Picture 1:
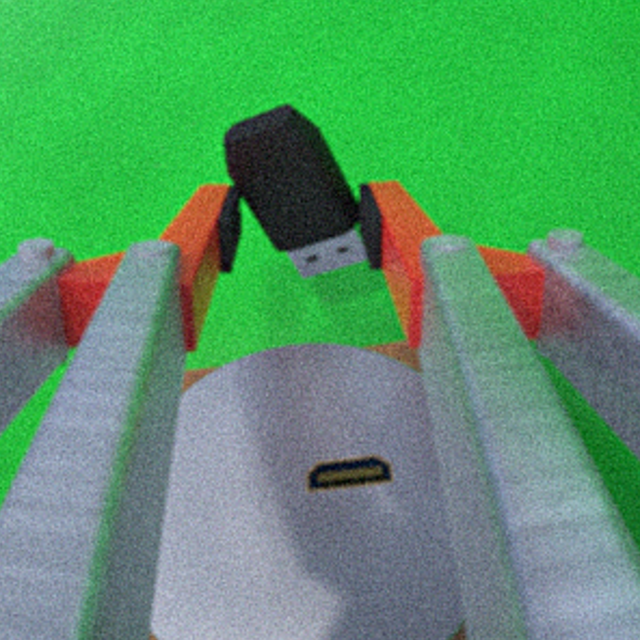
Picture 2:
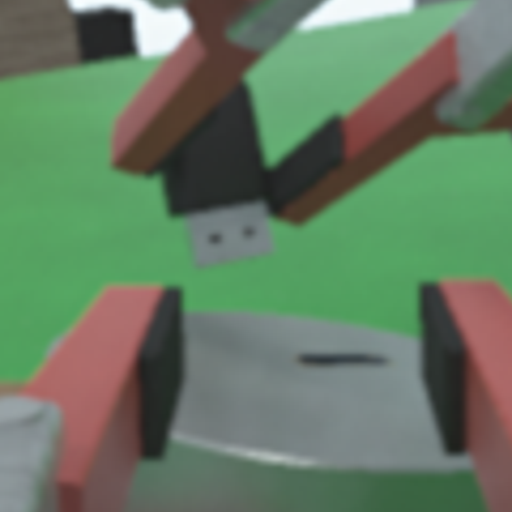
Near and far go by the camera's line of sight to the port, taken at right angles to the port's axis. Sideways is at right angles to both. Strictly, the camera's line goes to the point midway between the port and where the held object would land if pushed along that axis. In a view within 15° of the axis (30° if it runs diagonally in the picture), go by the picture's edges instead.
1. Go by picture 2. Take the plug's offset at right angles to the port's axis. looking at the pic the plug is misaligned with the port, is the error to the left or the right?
to the left
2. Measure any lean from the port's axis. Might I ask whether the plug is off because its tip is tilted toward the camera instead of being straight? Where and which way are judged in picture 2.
Yes
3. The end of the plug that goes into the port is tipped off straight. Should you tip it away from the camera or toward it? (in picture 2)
away
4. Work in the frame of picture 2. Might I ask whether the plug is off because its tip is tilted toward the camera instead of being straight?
Yes
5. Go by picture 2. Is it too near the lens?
No
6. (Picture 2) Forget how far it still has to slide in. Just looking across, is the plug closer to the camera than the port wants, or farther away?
farther away
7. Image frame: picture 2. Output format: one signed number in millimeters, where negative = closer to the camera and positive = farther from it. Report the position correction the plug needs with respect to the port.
-36.3
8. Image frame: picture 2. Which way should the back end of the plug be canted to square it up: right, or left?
It should be canted right.
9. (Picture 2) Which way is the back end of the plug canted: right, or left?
It's canted left.
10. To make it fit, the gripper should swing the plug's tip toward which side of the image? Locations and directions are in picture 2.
Left
